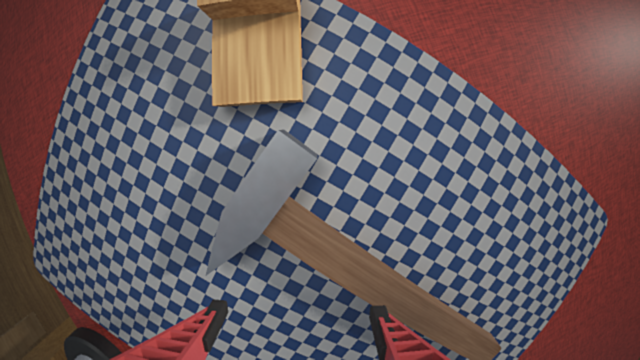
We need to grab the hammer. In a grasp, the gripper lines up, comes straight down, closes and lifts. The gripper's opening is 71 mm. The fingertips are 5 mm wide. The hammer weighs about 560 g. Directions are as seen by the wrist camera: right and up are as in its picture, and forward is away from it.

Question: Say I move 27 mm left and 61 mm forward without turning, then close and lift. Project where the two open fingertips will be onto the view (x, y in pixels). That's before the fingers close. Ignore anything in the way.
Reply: (216, 270) and (316, 275)

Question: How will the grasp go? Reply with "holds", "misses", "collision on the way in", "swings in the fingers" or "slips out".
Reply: collision on the way in

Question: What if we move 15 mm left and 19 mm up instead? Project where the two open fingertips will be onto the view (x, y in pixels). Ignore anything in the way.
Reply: (196, 269) and (339, 277)
